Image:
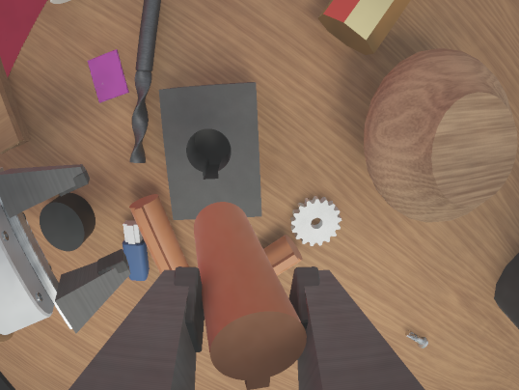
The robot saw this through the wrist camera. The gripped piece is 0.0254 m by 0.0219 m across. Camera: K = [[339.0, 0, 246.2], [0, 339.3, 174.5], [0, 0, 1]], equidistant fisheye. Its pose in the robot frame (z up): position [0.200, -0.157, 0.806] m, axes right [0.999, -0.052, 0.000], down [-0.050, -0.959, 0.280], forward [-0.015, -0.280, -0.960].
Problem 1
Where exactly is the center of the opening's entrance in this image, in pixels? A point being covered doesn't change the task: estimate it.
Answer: (208, 151)
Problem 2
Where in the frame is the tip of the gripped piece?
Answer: (221, 227)
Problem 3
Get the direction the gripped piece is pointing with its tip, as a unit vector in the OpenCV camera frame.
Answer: [-0.19, -0.26, 0.95]
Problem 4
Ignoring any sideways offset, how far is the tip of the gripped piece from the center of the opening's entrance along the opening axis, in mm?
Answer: Unclear from nearly end-on: probably 57 to 77 mm. A side view would help.
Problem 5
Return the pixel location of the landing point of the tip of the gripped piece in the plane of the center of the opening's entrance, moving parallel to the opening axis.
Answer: (228, 182)
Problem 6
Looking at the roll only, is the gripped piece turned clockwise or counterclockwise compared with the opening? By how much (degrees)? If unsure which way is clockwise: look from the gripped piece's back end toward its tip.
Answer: 3.0° clockwise
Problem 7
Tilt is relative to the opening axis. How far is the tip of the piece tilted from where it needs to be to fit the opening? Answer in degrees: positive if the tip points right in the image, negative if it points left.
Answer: -10.0°
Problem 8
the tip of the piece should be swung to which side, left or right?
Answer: right
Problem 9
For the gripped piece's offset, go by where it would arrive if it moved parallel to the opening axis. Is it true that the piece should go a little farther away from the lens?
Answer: No
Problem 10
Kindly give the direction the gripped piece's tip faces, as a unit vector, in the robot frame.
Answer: [-0.19, -0.01, -0.98]
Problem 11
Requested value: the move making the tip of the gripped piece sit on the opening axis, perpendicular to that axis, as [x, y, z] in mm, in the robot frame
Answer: [-10.1, 18.2, 0.0]
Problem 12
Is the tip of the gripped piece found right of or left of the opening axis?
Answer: right
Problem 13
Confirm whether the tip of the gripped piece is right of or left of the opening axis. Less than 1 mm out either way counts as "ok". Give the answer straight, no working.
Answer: right
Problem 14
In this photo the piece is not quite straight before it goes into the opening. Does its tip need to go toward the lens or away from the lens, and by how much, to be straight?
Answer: Toward the lens, 4.3°
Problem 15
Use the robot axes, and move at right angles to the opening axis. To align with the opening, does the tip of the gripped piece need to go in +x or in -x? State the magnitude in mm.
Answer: 10 mm -x
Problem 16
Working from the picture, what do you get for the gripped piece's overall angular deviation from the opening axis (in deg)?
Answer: 10.9
